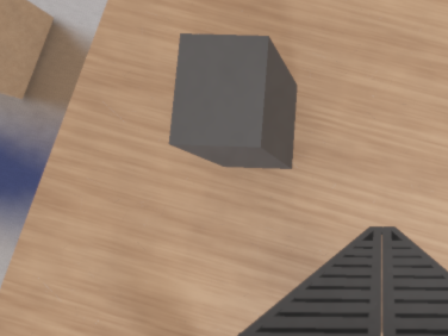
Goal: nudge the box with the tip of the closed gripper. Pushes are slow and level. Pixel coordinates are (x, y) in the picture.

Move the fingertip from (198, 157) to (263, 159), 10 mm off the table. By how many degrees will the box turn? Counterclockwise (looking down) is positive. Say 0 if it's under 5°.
43

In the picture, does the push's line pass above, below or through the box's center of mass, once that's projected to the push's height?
Below it

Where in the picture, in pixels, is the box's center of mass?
(243, 110)
